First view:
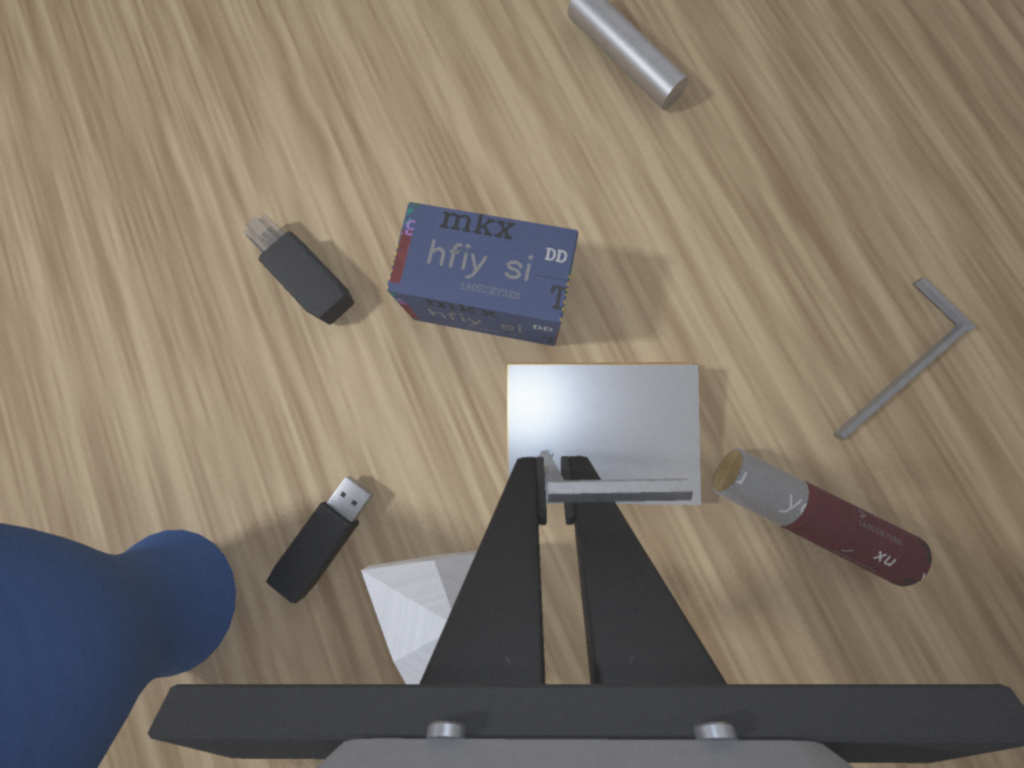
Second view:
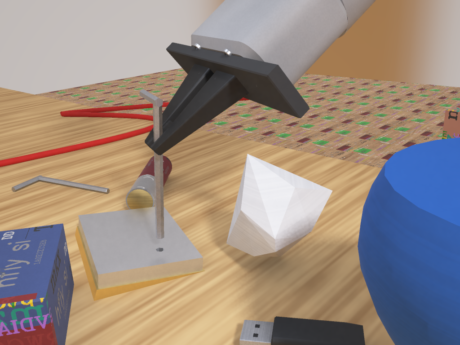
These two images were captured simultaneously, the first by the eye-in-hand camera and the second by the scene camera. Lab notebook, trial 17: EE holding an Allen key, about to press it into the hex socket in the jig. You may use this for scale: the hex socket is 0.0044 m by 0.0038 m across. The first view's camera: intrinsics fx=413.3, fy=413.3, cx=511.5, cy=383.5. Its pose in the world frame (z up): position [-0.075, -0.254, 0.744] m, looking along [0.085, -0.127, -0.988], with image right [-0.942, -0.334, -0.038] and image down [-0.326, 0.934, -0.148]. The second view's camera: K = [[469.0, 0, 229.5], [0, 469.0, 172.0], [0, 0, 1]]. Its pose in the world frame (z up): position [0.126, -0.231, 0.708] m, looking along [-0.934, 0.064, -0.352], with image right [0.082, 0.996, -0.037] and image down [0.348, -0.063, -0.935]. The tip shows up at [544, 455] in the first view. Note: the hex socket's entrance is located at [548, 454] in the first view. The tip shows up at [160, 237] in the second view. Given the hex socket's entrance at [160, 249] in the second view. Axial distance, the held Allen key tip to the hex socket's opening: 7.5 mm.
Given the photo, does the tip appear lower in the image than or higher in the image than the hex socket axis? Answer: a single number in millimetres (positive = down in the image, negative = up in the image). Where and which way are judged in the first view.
-0.5
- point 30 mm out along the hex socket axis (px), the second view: [160, 193]
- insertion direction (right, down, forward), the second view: [-0.06, 0.95, 0.31]
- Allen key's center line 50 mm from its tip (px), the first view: [553, 477]
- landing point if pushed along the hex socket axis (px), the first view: [543, 452]
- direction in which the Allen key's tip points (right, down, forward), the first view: [0.04, 0.07, 1.00]
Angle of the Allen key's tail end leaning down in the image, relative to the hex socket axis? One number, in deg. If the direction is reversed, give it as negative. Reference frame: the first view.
-1.5
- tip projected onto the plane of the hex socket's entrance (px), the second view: [159, 251]
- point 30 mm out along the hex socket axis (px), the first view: [553, 467]
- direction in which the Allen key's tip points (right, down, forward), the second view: [-0.03, 0.95, 0.32]
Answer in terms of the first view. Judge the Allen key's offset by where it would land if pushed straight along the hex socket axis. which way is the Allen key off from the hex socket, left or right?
left
